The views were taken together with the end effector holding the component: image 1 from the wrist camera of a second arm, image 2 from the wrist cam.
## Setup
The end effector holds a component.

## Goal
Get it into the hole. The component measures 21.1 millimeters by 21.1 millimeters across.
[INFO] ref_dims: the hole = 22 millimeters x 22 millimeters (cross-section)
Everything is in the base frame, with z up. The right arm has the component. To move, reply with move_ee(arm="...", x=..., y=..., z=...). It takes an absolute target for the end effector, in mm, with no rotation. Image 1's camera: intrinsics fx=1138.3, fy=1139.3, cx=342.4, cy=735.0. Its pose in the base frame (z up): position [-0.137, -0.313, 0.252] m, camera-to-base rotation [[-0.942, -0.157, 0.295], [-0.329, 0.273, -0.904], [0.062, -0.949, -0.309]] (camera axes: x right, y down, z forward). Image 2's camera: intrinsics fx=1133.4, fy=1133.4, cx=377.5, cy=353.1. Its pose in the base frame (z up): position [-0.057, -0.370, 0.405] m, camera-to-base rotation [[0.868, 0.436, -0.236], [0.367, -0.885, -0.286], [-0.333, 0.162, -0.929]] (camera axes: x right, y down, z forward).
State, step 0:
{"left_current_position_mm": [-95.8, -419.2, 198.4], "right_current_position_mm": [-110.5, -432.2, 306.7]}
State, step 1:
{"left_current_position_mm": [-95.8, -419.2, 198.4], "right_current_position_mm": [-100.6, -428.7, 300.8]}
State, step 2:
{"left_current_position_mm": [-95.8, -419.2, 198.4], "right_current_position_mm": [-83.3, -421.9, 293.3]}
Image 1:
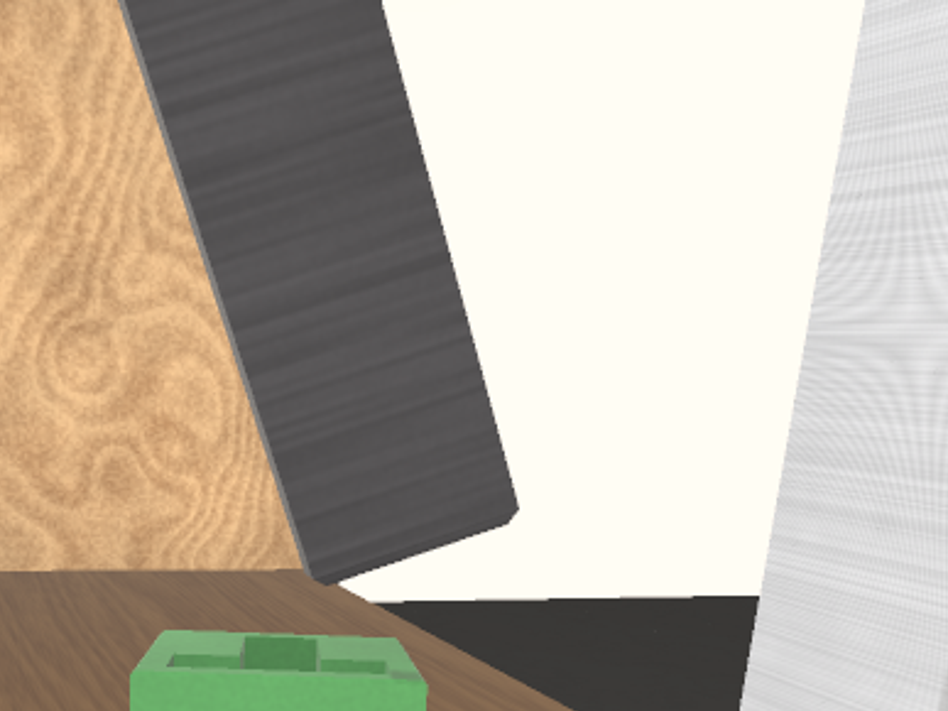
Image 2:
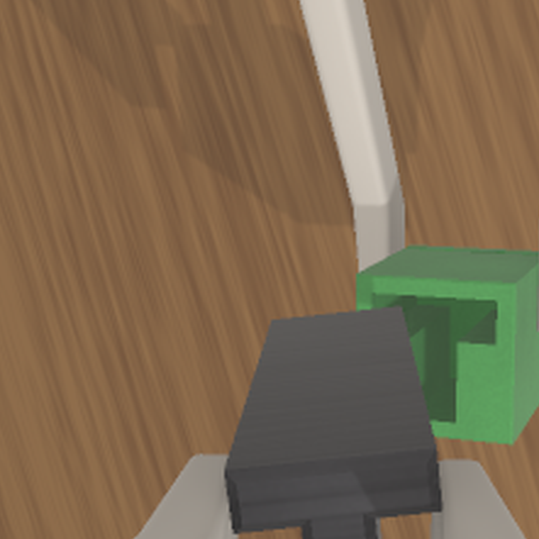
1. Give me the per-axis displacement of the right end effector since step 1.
[17.3, 6.8, -7.5]

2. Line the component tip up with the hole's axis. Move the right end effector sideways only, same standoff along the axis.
move_ee(arm="right", x=-72.2, y=-417.0, z=293.2)
